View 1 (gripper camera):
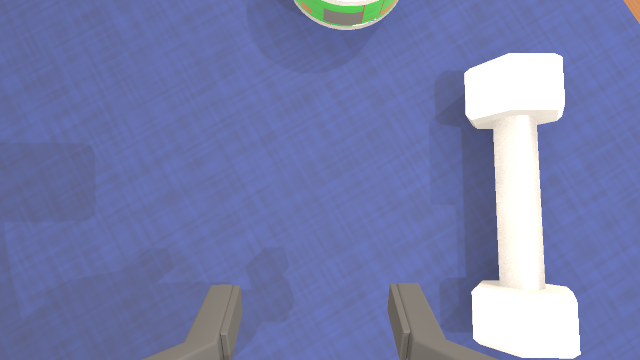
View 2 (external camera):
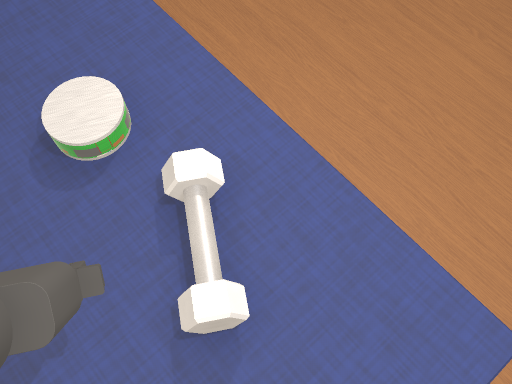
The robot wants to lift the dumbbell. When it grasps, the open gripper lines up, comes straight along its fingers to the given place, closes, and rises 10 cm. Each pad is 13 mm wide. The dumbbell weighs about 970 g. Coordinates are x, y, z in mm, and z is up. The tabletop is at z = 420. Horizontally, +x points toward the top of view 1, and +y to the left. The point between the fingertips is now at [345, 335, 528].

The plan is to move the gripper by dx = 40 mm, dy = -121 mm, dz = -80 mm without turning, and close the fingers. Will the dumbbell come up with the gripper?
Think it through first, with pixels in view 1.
Open fingertips: [472, 202] and [564, 202]
Their height above the table: 28 mm
Way in: clear.
The fingers overlap it by 15 mm from their tips.
Width at the pads: 23 mm
Once gripped, the pads press on it head-on.
Weight: about 970 g
Center of mass: [517, 201]
The pads can hold that.
Answer: Yes.

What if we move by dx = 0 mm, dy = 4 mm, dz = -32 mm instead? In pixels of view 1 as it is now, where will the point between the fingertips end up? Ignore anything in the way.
[306, 284]
